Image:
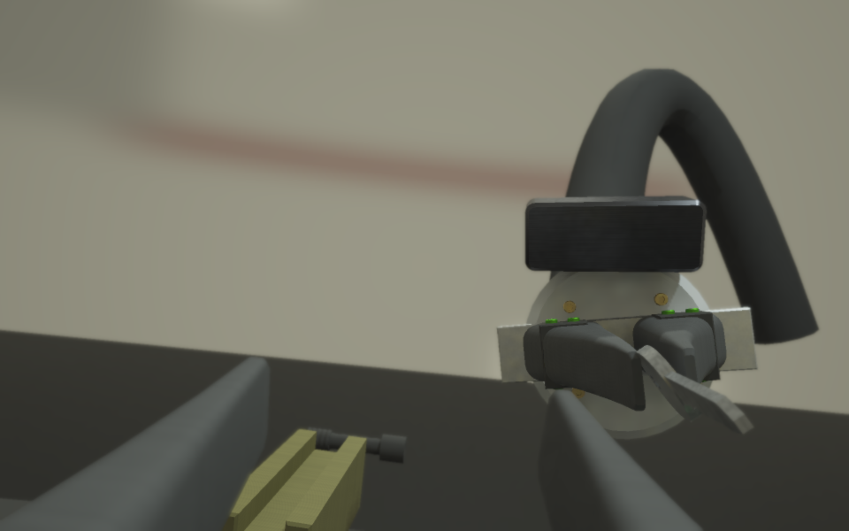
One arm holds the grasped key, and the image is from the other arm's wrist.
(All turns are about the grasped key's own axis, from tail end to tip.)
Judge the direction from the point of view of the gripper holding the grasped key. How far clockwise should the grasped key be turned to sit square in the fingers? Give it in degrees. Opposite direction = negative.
-29
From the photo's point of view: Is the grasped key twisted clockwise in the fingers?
no
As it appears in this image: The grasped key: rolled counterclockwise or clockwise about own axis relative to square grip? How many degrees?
counterclockwise, 29°
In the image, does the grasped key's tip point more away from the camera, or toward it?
toward
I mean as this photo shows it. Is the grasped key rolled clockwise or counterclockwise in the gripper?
counterclockwise
